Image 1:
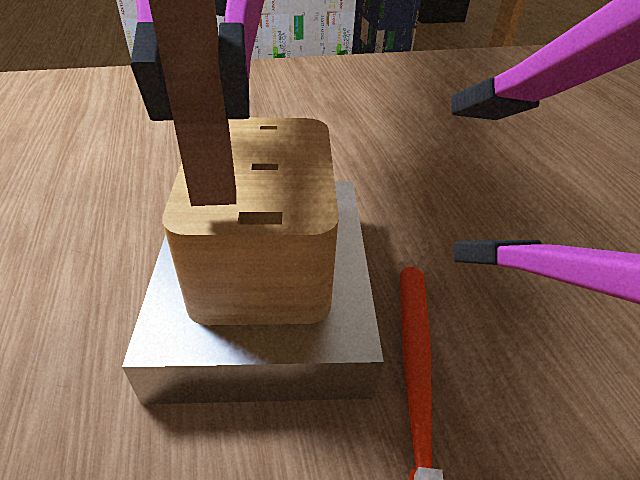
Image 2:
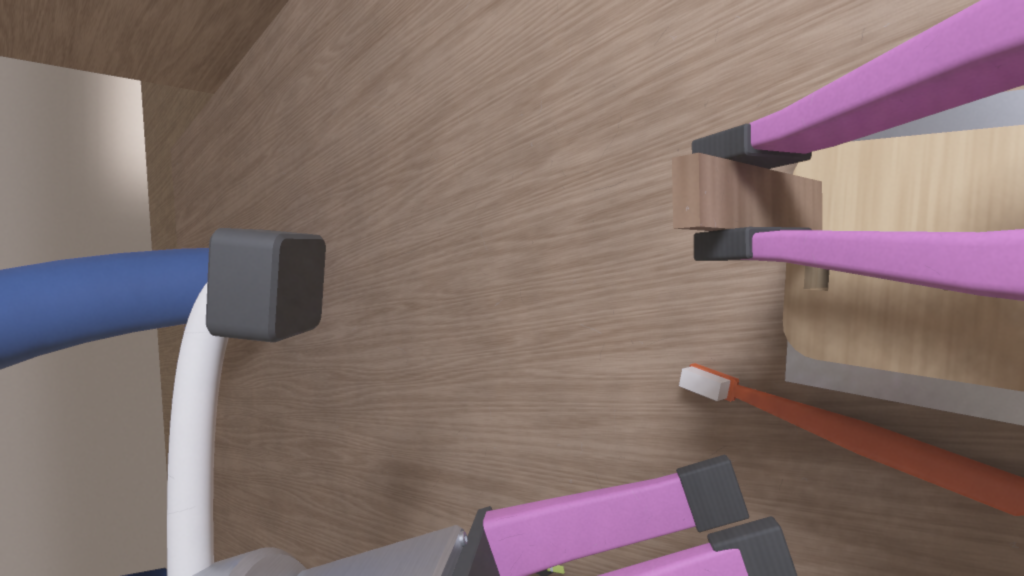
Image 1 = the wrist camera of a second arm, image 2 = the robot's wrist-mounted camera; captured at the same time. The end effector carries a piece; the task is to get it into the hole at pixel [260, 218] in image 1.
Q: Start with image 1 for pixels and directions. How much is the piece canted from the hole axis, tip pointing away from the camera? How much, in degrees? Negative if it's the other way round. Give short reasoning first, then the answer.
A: If it were straight, the piece would be seen about 54° from end-on
It's seen about 54° from end-on
Its rear end leans 54 - 54 = 0°
=> 0
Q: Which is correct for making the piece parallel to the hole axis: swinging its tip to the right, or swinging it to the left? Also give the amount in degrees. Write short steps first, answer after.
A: Tip at (214, 199)
50 mm back along its center line: (191, 56)
If it were straight, that would be at (191, 56)
The difference has a component of 0.0 px to the left
At about 3.69 px/mm, that's 0.0 / 3.69 = 0.0 mm
Its rear end leans asin(0.0 / 50) = 0° that way
=> 0°
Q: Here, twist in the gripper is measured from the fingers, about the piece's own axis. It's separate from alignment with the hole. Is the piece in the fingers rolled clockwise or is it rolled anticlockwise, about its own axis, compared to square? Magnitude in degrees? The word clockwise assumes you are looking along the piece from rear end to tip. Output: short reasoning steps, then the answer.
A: Across its tip, its midline runs from (191, 200) to (236, 198)
Square in the fingers, that would run from (191, 200) to (236, 198)
So it's rolled about 0°
=> 0°
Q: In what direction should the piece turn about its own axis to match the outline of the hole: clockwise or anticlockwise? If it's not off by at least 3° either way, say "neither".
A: clockwise
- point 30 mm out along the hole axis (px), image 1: (255, 146)
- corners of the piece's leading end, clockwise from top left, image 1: (192, 195), (236, 193), (236, 204), (191, 206)
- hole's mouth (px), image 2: (817, 263)
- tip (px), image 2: (810, 209)
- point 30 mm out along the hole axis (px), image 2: (773, 263)
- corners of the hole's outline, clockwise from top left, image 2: (806, 236), (831, 236), (828, 291), (803, 289)
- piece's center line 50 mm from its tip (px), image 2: (725, 197)
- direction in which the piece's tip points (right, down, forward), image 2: [0.74, -0.03, 0.68]
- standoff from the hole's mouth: 8.3 mm
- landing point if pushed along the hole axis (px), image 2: (821, 211)
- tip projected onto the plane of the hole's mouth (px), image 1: (217, 217)
